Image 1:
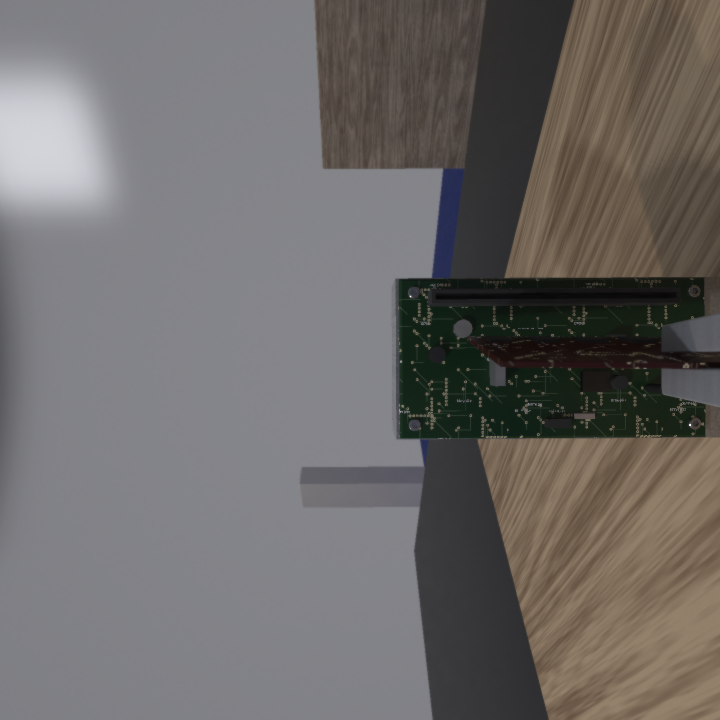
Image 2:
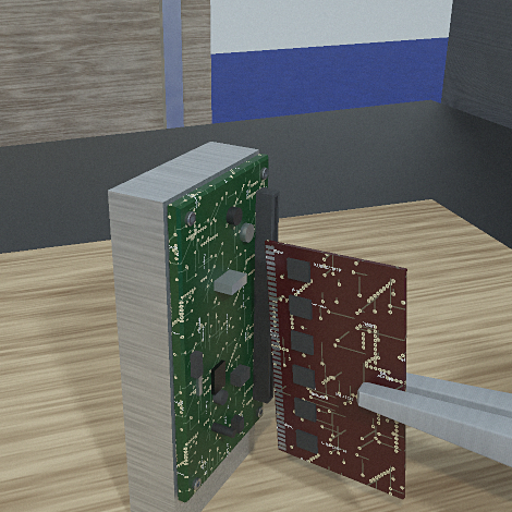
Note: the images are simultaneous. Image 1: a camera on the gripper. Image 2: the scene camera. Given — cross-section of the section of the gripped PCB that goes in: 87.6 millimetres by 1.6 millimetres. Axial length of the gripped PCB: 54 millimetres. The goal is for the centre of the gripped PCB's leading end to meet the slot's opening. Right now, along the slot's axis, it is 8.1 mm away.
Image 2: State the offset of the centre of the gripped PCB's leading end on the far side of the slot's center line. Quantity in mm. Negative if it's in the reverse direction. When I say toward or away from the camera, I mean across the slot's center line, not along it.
-8.0
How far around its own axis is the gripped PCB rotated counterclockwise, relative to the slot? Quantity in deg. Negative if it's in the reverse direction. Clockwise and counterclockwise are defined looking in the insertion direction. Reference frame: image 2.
0
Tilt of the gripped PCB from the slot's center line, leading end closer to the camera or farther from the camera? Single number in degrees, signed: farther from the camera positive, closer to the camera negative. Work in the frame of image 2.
11
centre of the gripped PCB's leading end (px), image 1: (595,338)
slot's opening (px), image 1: (556,295)
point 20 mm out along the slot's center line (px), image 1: (584,286)
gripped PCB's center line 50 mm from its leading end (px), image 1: (689,362)
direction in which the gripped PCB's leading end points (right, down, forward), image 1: [0.09, -0.16, 0.98]
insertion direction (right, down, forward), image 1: [0.00, 0.00, 1.00]
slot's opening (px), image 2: (273,303)
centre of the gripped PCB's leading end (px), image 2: (272,350)
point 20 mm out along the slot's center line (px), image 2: (320,315)
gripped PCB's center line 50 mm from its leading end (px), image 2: (393,387)
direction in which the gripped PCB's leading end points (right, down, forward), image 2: [-0.79, -0.17, 0.58]
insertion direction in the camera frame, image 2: [-0.88, -0.21, 0.42]
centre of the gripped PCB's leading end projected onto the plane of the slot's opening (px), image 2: (253,344)
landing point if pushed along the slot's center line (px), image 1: (583,339)
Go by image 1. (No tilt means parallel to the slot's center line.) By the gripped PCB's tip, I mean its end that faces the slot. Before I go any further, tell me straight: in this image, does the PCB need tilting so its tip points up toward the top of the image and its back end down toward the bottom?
No
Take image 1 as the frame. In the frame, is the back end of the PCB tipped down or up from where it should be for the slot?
down
